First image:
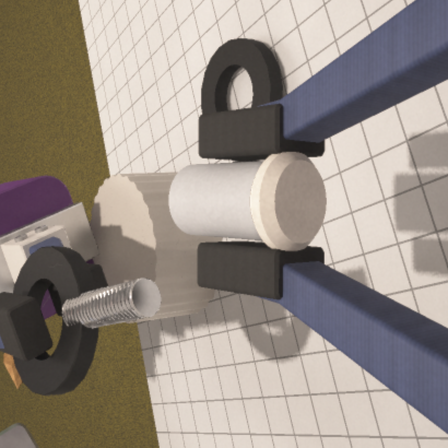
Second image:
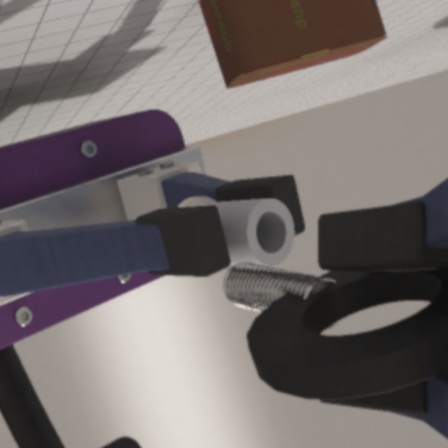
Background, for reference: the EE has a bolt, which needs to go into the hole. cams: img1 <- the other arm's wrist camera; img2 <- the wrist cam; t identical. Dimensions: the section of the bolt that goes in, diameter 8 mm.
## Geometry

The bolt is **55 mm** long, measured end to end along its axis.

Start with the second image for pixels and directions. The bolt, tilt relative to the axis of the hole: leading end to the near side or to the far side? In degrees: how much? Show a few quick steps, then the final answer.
If it were straight, the bolt would be seen about 44° from end-on
It's seen about 30° from end-on
Its tail end leans 44 - 30 = 14° to the near side, so its leading end points to the far side
Final answer: 14 degrees to the far side
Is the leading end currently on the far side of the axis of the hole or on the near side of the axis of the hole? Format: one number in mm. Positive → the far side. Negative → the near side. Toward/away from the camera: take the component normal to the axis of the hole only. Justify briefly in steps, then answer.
The second image: leading end at (241, 283), hole at (271, 232)
The first image: leading end at (146, 297), hole at (195, 199)
Let g be the gap along the axis, d the offset away from the second image's camera, and s the offset downward in the second image
s ≈ 9.6 mm
In the second image it looks -5.4 mm out along the axis: 0.71 g + 0.7 d - 0.03 s = -5.4
In the first image it looks 19.3 mm across the axis (down is positive): -0.95 d + 0.33 s = 19.3
Solving: g = 9.5 mm, d = -17.0 mm
Final answer: -17.0
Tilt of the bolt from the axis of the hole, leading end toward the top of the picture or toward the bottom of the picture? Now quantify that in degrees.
5 degrees up
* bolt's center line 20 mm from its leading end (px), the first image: (90, 309)
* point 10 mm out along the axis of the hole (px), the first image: (160, 198)
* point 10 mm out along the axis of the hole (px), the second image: (309, 231)
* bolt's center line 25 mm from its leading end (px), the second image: (322, 303)
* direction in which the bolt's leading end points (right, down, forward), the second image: [-0.45, -0.12, 0.88]
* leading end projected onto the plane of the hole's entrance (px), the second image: (206, 282)
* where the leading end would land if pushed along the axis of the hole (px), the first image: (179, 304)
